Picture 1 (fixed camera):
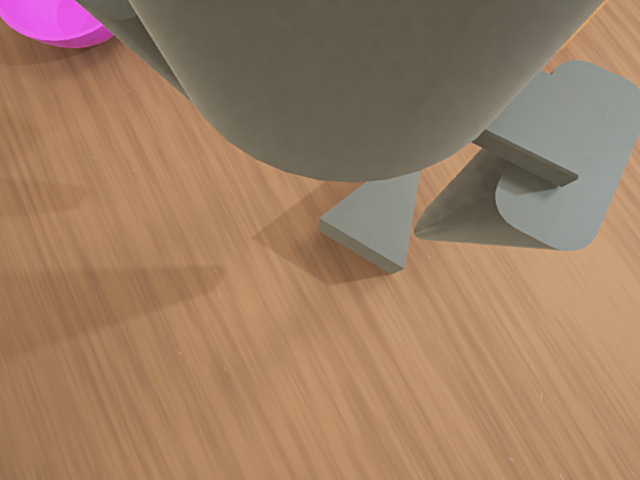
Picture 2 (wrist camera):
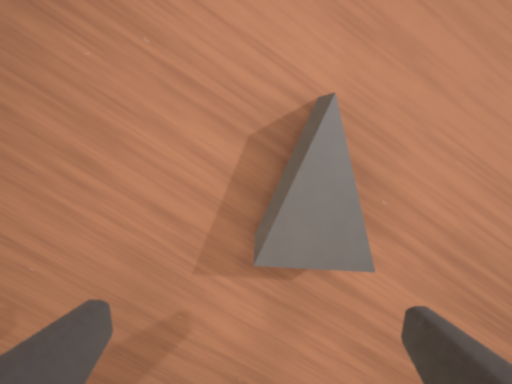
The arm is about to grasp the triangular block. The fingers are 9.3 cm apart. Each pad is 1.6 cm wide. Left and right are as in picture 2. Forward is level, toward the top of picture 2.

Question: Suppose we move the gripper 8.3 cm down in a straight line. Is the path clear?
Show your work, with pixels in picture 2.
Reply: Path of the gripper's tip: [256, 321] to [258, 225]
Height above the table: 9.1 cm to 0.8 cm
After 5.3 cm, a finger hits the triangular block at [353, 238].
Answer: No
